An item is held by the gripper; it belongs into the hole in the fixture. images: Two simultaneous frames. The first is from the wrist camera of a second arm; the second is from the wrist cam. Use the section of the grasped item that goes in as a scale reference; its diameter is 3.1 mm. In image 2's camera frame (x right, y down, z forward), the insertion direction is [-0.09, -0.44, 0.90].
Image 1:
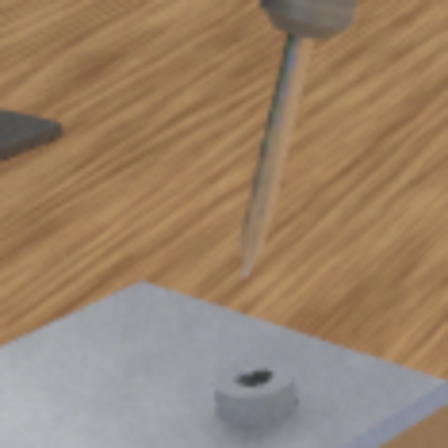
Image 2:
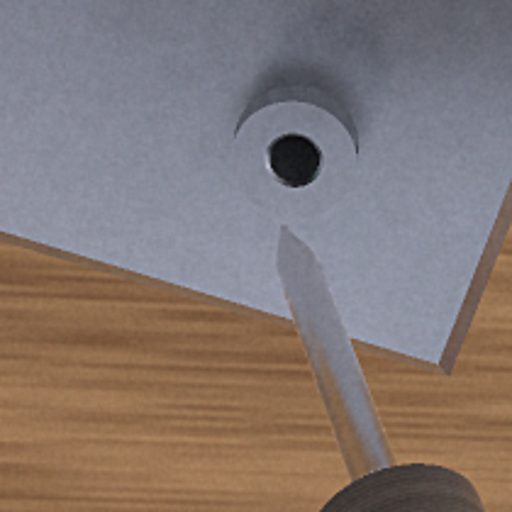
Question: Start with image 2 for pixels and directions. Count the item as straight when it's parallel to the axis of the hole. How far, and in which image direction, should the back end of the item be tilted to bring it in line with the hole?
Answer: 17° to the left
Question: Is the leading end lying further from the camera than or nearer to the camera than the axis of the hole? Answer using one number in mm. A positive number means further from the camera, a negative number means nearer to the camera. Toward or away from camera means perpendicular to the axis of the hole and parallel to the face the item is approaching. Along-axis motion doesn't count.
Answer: 0
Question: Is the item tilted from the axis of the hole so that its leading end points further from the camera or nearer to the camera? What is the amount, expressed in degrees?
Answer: nearer, 11°
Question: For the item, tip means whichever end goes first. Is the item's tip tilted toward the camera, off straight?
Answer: Yes.
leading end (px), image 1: (243, 277)
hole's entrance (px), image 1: (254, 377)
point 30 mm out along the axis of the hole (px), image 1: (226, 142)
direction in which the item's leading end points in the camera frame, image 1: [-0.25, 0.94, 0.21]
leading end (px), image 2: (283, 227)
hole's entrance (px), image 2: (294, 160)
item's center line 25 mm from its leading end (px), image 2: (368, 457)
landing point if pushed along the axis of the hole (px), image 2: (293, 162)
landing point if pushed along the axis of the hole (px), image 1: (255, 377)
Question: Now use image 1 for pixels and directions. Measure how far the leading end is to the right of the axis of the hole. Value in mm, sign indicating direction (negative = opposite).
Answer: 0
